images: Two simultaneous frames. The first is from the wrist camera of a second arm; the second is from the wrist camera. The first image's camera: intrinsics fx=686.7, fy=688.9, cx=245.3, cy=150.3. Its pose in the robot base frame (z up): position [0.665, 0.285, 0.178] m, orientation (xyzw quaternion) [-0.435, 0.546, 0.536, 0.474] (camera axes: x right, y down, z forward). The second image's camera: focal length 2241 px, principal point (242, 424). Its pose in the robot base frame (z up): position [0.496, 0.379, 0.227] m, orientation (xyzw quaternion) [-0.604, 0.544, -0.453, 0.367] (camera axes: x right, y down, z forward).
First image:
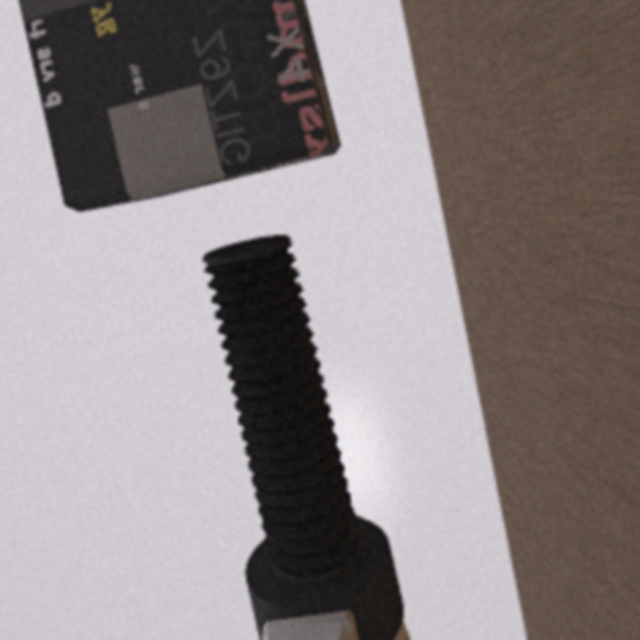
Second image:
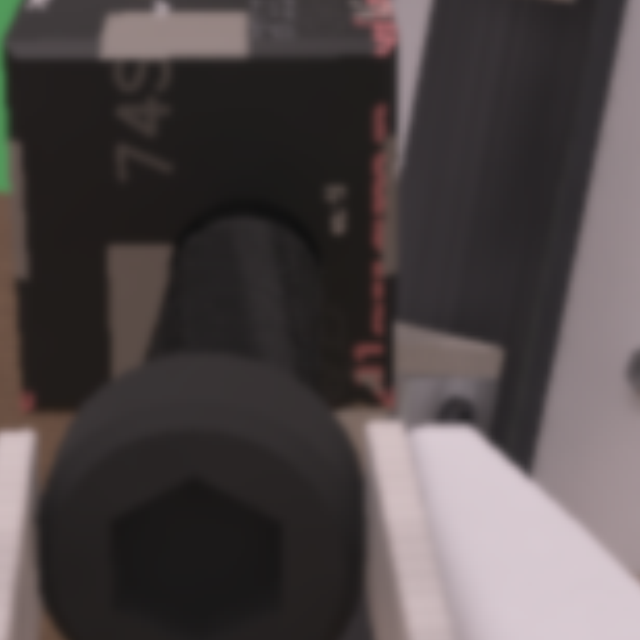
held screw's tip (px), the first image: (245, 245)
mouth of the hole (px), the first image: (241, 175)
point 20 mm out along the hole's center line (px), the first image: (278, 332)
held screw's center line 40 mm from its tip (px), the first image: (317, 557)
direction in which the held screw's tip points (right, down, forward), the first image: [-0.22, -0.97, 0.00]
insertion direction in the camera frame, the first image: [-0.23, -0.97, 0.05]
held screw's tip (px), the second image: (245, 291)
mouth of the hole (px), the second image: (245, 273)
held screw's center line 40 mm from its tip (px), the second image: (207, 503)
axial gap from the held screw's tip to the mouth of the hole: 0.86 cm
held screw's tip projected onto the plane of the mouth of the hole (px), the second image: (246, 255)
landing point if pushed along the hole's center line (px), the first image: (229, 178)
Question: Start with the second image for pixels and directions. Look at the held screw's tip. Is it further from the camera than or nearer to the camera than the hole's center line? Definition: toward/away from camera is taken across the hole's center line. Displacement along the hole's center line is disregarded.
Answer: nearer
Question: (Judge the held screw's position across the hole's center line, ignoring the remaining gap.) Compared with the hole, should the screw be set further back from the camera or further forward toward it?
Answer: Further back
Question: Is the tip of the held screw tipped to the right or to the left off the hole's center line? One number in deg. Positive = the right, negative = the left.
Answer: +3
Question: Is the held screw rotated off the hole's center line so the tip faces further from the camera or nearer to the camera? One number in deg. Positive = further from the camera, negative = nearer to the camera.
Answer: +1
